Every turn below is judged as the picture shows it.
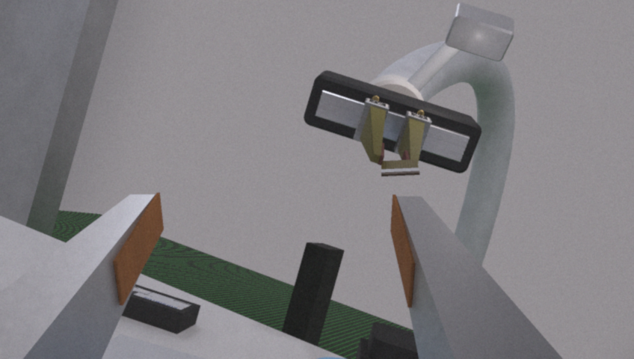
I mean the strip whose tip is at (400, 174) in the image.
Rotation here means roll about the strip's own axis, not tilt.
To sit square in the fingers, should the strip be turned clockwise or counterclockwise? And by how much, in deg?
clockwise, 21 deg
